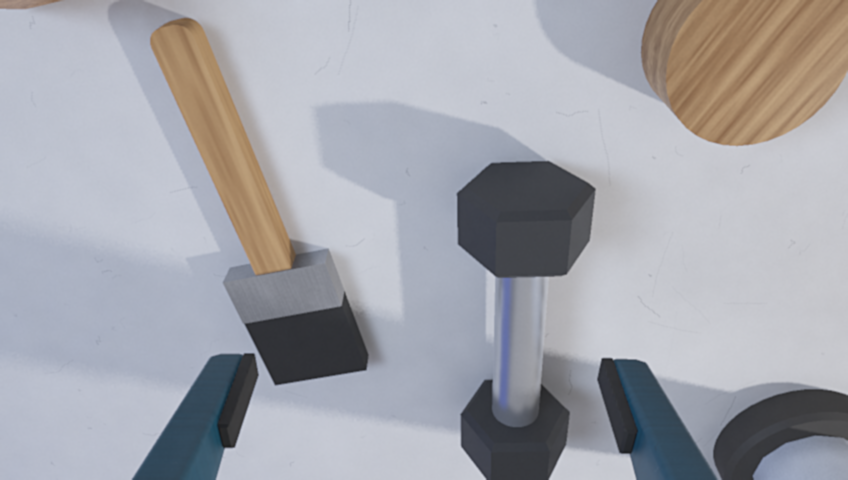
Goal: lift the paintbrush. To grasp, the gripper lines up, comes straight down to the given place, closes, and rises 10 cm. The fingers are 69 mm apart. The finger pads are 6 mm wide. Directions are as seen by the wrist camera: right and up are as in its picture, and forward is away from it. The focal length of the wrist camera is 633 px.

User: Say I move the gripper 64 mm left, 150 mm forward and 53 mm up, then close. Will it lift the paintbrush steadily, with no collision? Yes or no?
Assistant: Yes
